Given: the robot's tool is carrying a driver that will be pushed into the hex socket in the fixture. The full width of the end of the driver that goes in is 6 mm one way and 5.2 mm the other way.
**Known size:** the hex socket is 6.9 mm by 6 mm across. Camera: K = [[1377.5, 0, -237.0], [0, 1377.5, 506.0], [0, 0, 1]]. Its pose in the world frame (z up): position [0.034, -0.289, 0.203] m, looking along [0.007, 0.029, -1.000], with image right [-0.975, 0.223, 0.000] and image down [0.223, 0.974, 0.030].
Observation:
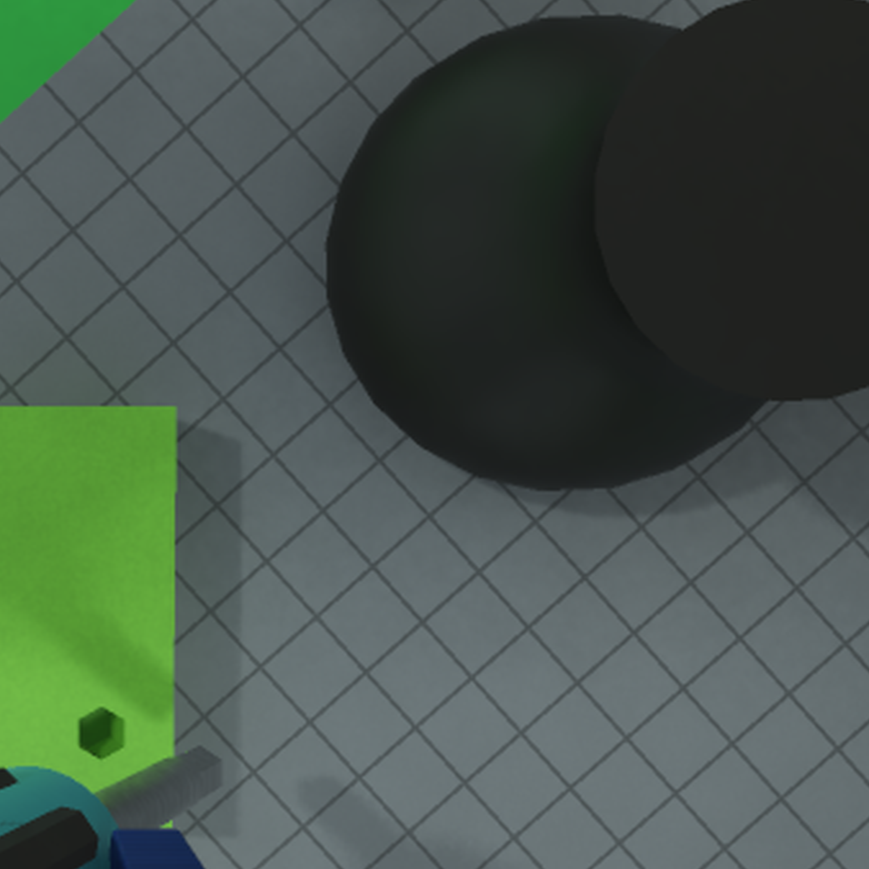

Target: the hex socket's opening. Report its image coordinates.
(101, 733)
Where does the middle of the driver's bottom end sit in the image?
(200, 770)
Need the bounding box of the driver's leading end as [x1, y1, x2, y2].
[178, 746, 223, 794]
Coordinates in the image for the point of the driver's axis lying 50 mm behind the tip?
(44, 857)
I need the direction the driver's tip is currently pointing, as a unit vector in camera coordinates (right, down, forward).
[0.54, 0.01, 0.84]
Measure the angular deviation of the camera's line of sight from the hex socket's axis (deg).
17°
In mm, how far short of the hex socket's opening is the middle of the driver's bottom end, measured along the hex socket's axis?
12.2 mm
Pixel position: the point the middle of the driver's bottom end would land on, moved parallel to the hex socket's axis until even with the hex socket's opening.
(170, 749)
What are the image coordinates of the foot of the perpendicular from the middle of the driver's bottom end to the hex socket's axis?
(126, 753)
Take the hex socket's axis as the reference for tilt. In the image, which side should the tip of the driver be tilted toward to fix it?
Left
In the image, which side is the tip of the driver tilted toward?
Right
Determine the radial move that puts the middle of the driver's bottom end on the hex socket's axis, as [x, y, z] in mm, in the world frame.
[8.1, -3.9, 0.0]
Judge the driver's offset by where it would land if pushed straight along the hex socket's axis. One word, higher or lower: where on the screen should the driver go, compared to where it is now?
higher
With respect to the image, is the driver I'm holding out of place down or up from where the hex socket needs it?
down
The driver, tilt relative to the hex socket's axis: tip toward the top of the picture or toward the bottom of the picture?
Down
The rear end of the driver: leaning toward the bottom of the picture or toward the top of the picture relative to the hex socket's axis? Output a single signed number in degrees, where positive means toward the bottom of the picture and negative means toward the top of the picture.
-2
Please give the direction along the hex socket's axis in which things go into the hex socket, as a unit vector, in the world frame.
[0.00, 0.00, -1.00]
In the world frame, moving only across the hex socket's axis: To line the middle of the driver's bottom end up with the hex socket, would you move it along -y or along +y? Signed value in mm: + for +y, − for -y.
-3.9
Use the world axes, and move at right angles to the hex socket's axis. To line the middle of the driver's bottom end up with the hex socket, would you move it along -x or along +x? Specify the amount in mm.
+x, 8.1 mm
